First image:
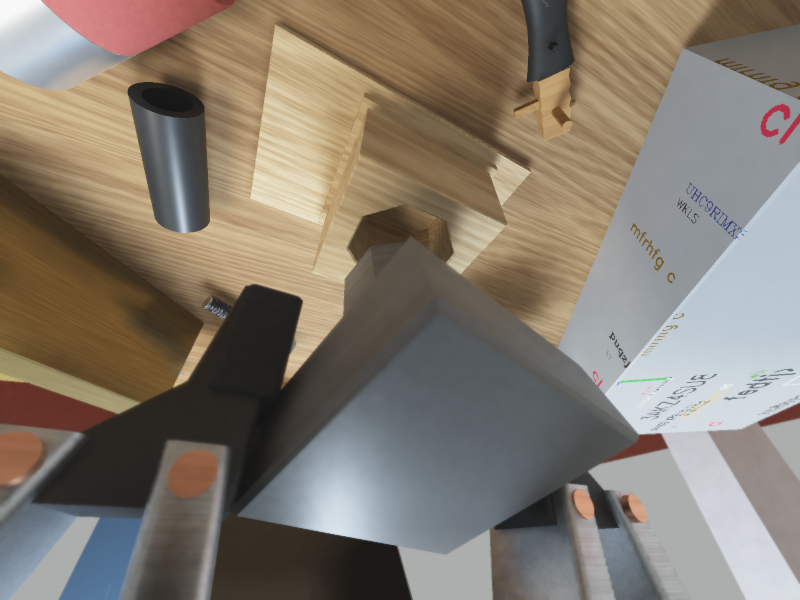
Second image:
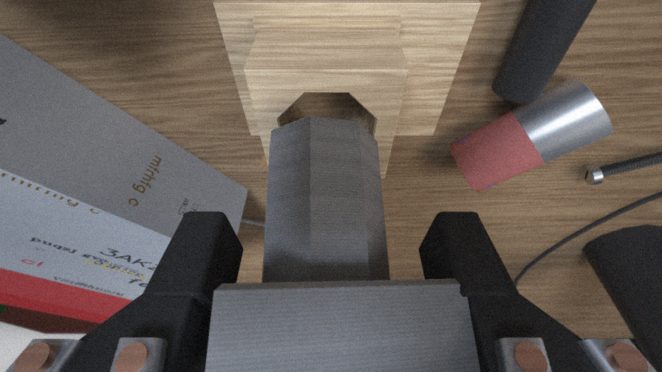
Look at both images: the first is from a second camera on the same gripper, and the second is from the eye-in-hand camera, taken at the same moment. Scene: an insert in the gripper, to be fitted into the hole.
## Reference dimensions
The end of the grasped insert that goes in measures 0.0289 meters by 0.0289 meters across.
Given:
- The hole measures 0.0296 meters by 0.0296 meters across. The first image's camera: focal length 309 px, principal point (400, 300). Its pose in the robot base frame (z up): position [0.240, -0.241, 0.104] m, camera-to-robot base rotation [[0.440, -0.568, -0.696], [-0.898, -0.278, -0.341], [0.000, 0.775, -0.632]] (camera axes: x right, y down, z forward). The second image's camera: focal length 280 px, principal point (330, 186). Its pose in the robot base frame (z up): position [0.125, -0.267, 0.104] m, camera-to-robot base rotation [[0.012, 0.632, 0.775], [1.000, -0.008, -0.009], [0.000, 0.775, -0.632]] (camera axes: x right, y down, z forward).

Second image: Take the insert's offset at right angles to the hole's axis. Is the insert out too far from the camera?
No

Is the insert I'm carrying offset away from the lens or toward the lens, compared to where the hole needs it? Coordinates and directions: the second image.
It's offset toward the lens.

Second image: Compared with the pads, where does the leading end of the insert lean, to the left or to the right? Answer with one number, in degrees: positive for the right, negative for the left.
-1

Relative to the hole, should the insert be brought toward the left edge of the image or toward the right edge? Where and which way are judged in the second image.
It should be brought toward the right edge.

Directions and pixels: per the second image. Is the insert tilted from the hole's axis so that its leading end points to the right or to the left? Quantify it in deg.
left, 2 deg

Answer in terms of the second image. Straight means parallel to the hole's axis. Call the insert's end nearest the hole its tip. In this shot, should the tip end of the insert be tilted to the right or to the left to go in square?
It should be tilted to the right.

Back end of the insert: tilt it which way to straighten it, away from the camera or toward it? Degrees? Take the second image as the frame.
Toward the camera, 19°

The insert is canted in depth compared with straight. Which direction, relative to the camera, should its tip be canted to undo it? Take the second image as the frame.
Away from the camera

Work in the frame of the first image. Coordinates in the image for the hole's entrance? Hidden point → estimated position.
(401, 251)

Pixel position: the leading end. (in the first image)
(397, 287)

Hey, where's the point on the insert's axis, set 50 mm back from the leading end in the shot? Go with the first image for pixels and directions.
(436, 447)

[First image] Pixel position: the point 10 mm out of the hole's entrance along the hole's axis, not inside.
(401, 275)

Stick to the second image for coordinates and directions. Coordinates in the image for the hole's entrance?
(327, 134)

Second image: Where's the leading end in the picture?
(321, 144)

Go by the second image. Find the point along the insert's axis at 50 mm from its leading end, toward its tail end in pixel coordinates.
(325, 341)

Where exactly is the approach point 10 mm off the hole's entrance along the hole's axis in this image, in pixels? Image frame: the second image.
(326, 156)

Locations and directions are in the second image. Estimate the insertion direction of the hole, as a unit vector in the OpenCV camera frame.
[0.00, -0.77, 0.63]

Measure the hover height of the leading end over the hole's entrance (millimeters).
10 mm

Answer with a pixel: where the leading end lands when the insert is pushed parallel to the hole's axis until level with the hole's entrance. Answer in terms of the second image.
(322, 121)

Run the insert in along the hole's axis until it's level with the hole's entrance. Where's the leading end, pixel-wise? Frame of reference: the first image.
(398, 263)

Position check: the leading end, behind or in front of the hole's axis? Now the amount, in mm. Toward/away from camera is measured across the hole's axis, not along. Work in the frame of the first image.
behind, 5 mm

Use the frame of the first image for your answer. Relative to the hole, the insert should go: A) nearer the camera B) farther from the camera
A
